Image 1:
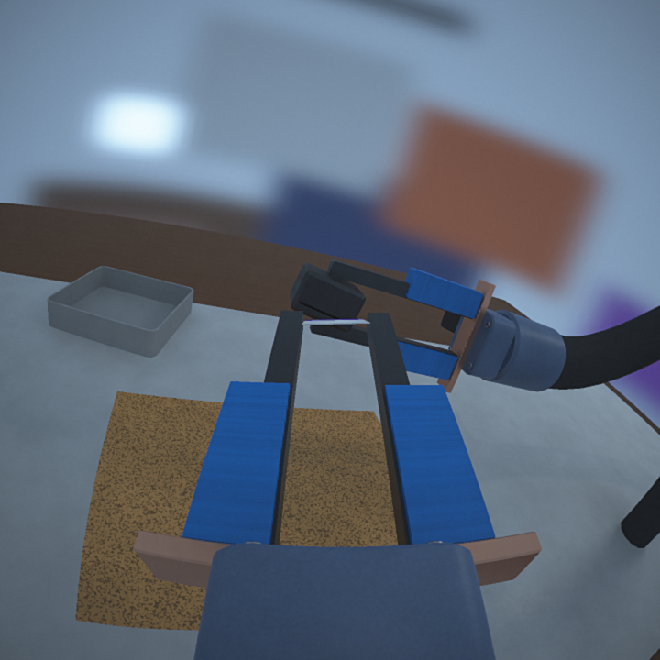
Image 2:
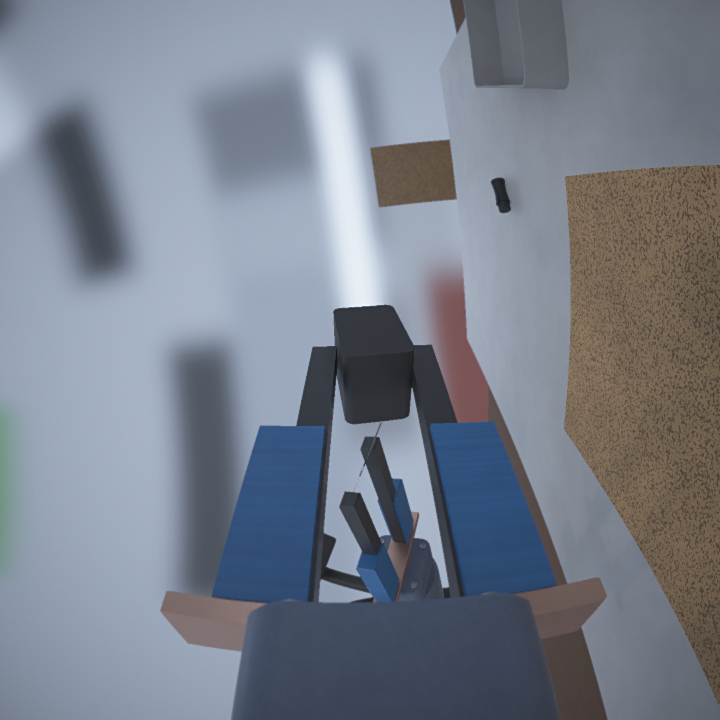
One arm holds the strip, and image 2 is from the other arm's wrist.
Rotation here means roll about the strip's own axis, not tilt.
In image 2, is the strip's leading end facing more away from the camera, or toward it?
Toward
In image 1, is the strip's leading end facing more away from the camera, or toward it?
Away
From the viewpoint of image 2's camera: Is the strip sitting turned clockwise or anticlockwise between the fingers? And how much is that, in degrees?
Clockwise, 2.4°
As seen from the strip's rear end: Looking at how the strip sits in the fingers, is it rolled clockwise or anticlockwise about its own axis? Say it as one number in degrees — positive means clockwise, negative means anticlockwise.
-2.4
